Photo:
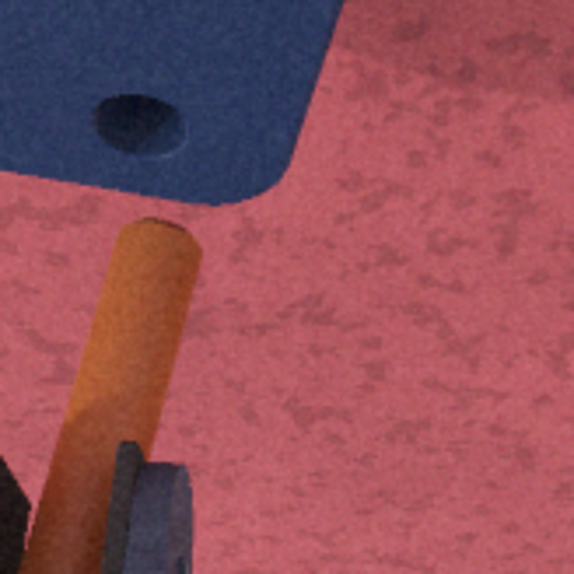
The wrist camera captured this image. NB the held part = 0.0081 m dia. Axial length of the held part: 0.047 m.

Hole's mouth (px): (139, 128)
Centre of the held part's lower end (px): (163, 232)
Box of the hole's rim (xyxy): [92, 96, 186, 158]
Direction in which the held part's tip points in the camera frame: [0.17, -0.90, 0.40]
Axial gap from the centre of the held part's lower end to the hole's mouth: 8 mm
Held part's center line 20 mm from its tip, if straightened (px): (140, 419)
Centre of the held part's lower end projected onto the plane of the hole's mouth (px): (172, 166)
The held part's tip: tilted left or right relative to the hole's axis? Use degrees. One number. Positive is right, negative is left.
7
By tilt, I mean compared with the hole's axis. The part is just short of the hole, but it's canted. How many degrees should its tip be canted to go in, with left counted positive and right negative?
+7°
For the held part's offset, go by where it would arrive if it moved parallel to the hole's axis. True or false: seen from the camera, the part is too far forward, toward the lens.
False
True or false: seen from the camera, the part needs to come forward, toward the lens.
True
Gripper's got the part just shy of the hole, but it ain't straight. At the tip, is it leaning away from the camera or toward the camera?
Toward
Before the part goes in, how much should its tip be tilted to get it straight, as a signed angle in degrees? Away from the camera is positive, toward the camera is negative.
+11°
